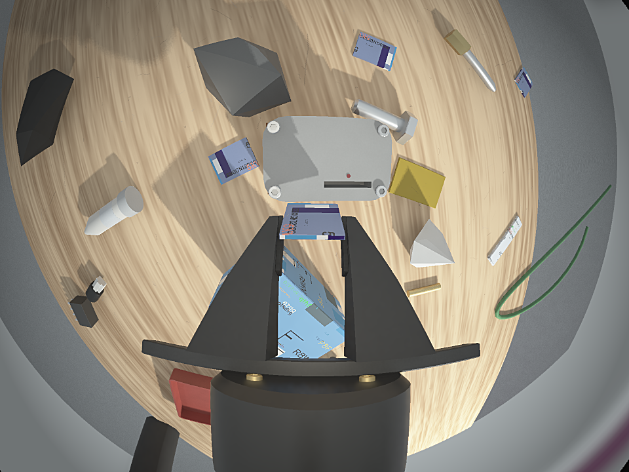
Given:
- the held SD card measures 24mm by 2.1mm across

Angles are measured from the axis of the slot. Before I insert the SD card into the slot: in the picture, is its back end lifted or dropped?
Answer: Dropped
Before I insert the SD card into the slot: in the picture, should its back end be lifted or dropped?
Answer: Lifted
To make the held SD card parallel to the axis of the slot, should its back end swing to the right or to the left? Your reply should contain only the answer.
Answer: Right
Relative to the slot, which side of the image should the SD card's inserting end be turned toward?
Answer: Left
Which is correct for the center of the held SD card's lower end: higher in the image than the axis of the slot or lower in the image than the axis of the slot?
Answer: Lower
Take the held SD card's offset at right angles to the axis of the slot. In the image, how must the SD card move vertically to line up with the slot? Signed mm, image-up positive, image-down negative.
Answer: +9 mm
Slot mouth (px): (348, 184)
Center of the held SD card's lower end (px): (312, 205)
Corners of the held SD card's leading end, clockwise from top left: (287, 203), (337, 203), (337, 207), (287, 207)
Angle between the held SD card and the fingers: 37 deg
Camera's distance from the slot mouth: 12.5 cm
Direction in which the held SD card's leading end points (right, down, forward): [0.01, -0.47, 0.88]
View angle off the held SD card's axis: 21 deg
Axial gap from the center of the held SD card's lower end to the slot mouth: 7 mm
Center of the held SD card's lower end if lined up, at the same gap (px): (351, 186)
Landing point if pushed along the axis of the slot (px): (311, 202)
